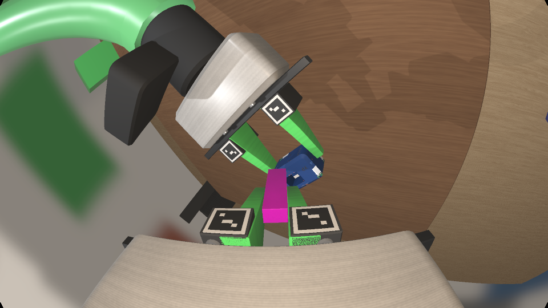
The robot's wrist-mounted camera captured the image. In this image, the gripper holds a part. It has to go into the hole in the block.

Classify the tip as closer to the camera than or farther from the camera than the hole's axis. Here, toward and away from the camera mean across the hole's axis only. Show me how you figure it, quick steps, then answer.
Tip at (277, 174), hole at (294, 180)
Gap along the axis ≈ 10.0 mm
Pushed straight in, it lands at (281, 166)
Its miss has a component of 7.5 px closer to the camera
Scale that way ≈ 0.98 px/mm
Offset = 7.5 / 0.98 = 7.7 mm
Final answer: closer
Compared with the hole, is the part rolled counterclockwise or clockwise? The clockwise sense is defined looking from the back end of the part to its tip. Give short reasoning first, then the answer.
Across its tip, its midline runs from (268, 174) to (286, 173)
Matched to the hole, that would run from (271, 179) to (284, 168)
So it's rolled about 39° clockwise
Final answer: clockwise
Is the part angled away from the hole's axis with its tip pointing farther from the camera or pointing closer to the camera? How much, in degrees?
17° farther
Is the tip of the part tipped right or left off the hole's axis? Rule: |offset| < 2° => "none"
left
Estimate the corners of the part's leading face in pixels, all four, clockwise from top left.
(268, 169), (285, 168), (286, 179), (269, 180)
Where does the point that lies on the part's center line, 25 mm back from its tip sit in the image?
(276, 191)
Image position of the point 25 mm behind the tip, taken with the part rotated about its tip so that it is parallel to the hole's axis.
(266, 196)
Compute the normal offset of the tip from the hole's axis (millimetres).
15.5
